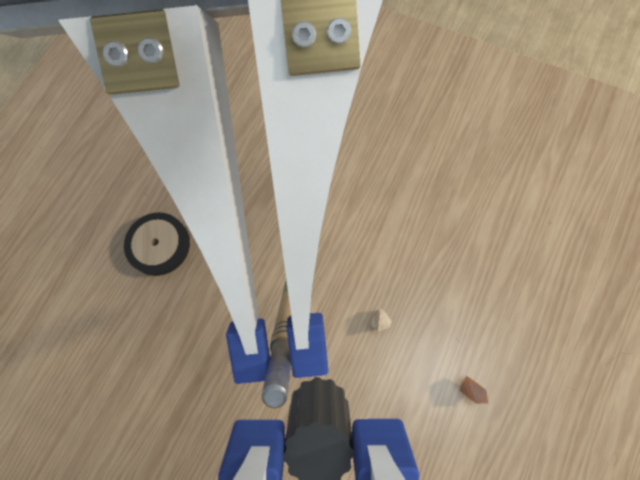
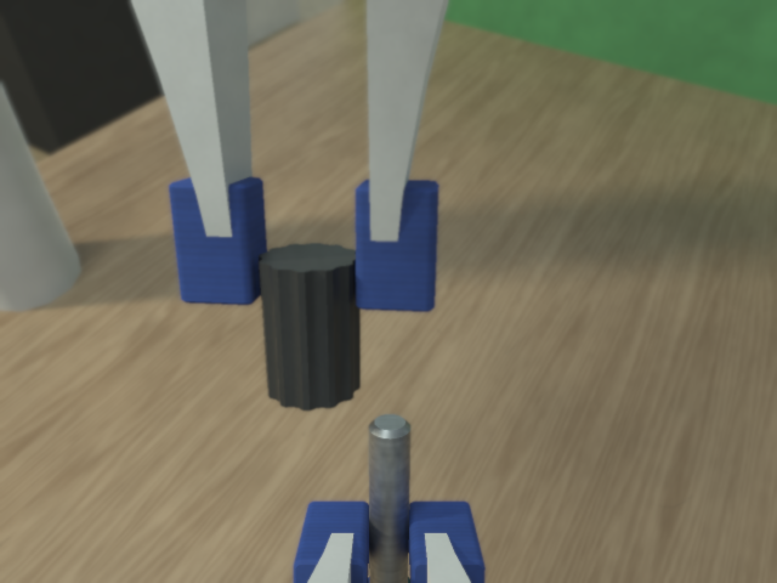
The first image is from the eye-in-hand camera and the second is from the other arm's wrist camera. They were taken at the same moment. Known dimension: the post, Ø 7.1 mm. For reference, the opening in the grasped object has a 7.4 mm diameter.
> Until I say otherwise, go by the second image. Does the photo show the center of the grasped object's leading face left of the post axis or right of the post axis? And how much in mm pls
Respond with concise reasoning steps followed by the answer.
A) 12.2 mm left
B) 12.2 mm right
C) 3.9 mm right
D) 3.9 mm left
Leading end at [313, 386], post at [389, 421]
Gap along the axis ≈ 6.9 mm
Pushed straight on, it lands at [315, 423]
Its miss has a component of 74.4 px left
Scale that way ≈ 6.09 px/mm
Offset = 74.4 / 6.09 = 12.2 mm
Answer: A
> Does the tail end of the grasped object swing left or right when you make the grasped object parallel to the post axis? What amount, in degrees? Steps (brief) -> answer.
Leading end at [313, 386]
20 mm back along its center line: [309, 267]
If it were straight, that would be at [309, 265]
The difference has a component of 0.8 px right
At about 6.77 px/mm, that's 0.8 / 6.77 = 0.1 mm
Its tail end leans asin(0.1 / 20) = 0° that way
Answer: 0°
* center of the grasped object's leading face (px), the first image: [319, 404]
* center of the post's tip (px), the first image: [274, 398]
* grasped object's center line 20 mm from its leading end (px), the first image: [318, 450]
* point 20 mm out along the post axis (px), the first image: [266, 442]
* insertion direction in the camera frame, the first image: [-0.01, -0.18, 0.98]
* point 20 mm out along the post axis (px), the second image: [390, 307]
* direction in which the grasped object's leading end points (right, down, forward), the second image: [-0.01, 0.94, 0.34]
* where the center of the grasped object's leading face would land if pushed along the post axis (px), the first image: [319, 391]
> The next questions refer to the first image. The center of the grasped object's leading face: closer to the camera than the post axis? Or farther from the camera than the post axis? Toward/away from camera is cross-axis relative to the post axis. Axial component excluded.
closer
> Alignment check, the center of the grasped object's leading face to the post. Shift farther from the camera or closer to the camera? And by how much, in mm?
farther, 2.9 mm
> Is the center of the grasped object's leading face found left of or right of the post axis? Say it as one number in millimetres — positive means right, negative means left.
11.8
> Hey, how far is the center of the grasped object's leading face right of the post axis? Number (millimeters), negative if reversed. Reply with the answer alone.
11.8
